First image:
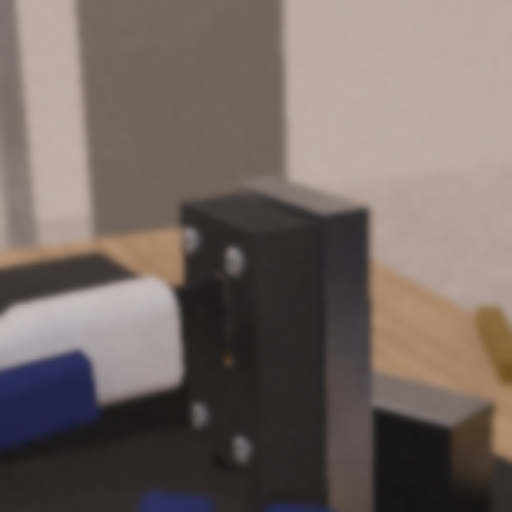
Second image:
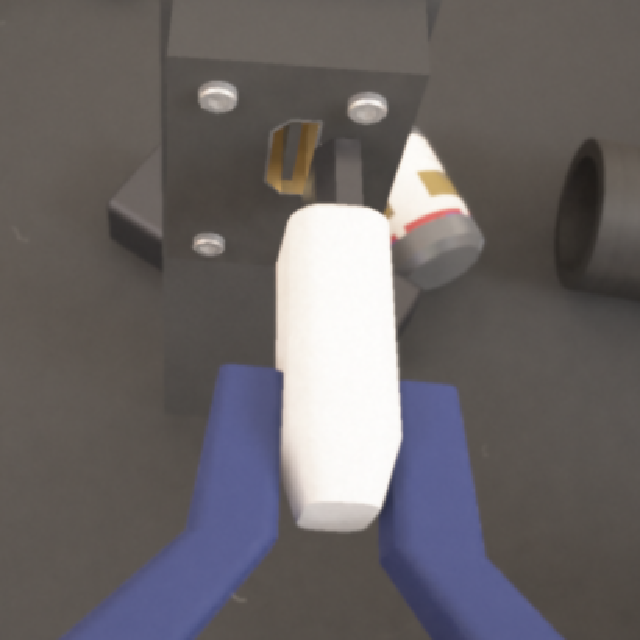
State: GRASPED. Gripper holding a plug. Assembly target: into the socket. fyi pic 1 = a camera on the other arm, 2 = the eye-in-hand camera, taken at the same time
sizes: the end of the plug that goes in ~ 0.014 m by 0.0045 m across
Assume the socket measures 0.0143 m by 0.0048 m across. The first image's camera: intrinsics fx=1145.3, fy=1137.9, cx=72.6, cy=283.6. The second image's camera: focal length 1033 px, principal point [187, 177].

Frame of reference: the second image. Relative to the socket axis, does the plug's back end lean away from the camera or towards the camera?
Away

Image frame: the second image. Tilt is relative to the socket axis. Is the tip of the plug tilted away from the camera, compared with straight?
No

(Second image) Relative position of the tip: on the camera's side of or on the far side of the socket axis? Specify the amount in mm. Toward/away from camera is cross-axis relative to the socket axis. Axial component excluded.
1 mm to the camera's side

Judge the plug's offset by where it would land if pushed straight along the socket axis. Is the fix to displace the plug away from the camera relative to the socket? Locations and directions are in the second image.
Yes

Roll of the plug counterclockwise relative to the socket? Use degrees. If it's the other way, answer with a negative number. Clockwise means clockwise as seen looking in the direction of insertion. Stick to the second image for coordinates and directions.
-2

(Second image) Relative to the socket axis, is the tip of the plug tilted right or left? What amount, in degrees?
2° left

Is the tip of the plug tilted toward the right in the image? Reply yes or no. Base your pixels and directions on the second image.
no
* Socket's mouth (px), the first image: [221, 318]
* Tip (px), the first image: [218, 318]
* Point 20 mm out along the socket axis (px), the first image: [104, 340]
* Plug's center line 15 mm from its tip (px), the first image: [130, 339]
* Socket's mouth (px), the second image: [291, 158]
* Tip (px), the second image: [328, 171]
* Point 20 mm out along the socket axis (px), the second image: [285, 316]
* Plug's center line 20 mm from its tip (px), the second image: [332, 337]
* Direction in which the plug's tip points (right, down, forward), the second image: [0.05, -0.85, 0.53]
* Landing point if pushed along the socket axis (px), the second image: [328, 153]
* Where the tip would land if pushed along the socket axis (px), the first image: [232, 316]
